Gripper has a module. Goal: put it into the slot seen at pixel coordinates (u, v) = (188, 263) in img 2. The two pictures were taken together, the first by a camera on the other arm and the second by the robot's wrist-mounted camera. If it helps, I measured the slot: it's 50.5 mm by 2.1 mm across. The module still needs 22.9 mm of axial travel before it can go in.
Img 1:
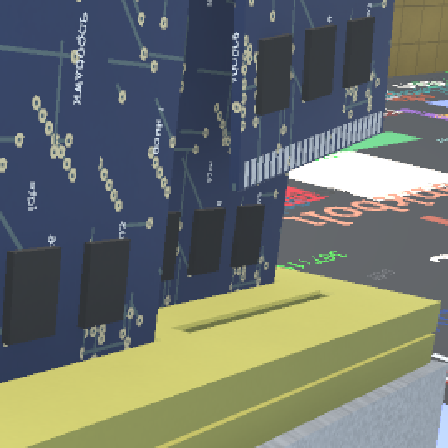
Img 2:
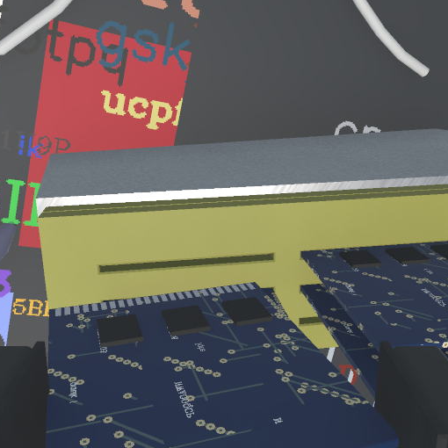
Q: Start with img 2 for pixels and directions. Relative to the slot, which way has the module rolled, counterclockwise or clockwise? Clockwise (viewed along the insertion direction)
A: clockwise

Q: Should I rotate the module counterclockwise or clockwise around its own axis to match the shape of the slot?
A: counterclockwise

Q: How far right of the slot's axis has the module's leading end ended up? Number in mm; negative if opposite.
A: -8.8

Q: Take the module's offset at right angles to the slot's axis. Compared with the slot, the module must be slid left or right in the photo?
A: Right

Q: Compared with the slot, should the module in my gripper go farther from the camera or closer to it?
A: It should go farther from the camera.

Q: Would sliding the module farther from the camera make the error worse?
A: No
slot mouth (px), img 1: (263, 308)
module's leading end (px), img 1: (313, 159)
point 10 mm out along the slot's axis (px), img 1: (271, 244)
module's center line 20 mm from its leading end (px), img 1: (322, 23)
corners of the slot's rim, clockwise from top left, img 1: (175, 328), (321, 291), (332, 293), (189, 331)
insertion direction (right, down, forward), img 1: [-0.14, 0.94, 0.32]
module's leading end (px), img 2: (158, 297)
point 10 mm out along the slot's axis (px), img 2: (191, 277)
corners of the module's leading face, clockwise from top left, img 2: (51, 308), (252, 281), (252, 287), (52, 315)
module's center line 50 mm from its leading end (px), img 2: (224, 443)
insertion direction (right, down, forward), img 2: [-0.12, -0.24, 0.96]
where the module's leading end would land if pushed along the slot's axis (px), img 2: (157, 261)
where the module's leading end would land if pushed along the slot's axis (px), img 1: (293, 304)

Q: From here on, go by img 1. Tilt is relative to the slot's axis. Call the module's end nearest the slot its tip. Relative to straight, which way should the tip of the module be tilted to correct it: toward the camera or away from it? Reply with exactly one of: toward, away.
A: toward

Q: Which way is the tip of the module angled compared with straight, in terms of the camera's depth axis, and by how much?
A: Away from the camera, 9°
